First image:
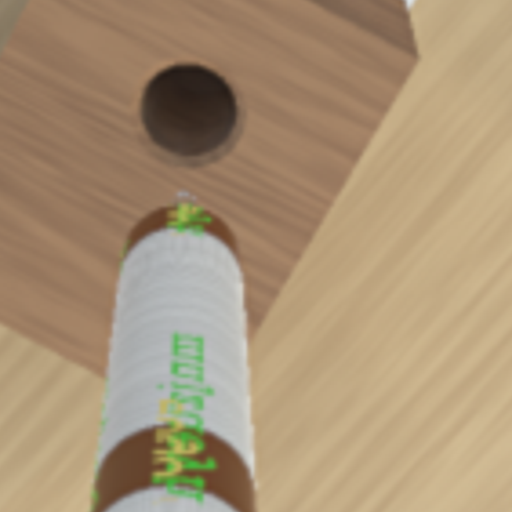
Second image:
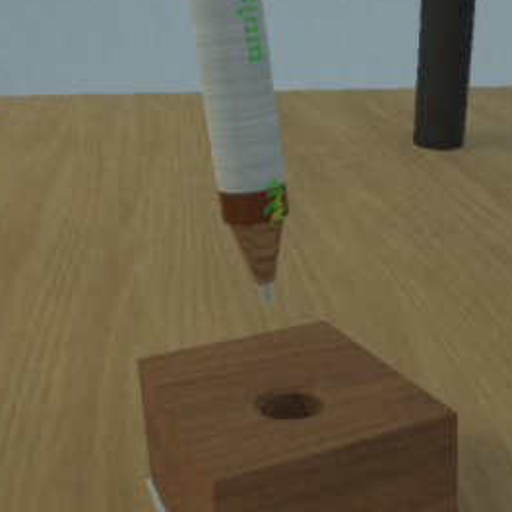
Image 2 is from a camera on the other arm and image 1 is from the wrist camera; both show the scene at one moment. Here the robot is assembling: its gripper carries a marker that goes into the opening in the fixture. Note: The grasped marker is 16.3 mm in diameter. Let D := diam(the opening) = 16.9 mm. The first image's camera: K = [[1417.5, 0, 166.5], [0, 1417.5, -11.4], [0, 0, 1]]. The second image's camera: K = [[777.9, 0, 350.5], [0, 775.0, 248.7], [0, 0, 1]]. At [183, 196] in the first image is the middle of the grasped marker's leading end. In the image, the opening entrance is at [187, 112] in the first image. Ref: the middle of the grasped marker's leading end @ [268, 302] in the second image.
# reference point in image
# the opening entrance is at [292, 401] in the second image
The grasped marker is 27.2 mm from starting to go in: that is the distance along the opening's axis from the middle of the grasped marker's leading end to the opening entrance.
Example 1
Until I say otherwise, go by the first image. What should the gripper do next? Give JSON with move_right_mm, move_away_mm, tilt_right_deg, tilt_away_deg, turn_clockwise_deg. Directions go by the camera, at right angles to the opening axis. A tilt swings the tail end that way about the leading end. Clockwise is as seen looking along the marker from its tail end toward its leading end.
{"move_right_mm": -3.0, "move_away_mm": -3.5, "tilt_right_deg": -5, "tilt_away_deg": 1, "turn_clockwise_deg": 0}
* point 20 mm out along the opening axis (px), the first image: [175, 153]
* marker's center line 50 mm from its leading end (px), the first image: [178, 357]
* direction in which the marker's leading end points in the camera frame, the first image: [0.02, -0.24, 0.97]
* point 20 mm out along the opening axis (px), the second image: [287, 329]
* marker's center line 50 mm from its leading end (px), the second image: [240, 104]
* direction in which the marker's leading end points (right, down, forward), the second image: [0.10, 0.94, 0.32]
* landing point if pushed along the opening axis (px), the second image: [275, 401]
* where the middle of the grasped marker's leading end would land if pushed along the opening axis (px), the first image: [199, 136]
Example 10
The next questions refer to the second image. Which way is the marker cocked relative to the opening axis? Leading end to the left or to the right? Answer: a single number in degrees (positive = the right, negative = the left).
+3.5
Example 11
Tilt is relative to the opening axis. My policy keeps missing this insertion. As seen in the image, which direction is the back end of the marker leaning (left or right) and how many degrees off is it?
Left, 3.5 degrees
